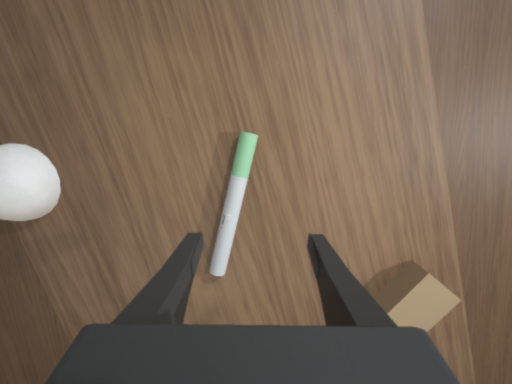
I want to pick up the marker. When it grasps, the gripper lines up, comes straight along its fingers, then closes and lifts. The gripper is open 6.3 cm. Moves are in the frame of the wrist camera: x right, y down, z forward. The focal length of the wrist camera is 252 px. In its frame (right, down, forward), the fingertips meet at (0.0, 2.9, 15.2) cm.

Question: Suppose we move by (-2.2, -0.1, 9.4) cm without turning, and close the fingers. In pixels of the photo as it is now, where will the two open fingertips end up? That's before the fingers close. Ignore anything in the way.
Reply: (200, 220) and (265, 221)

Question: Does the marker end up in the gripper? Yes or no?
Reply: Yes

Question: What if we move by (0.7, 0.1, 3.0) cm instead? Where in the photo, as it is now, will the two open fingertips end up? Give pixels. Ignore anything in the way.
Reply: (221, 232) and (308, 232)

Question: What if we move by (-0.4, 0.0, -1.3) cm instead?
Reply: (190, 243) and (304, 244)
